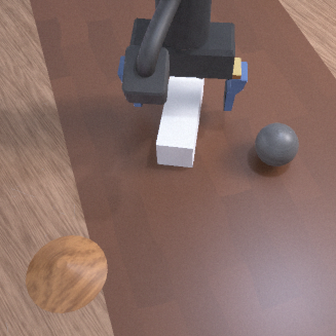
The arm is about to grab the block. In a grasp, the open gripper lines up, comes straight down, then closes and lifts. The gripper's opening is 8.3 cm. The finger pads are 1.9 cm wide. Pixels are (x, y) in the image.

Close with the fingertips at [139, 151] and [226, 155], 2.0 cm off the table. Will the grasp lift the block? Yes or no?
Yes
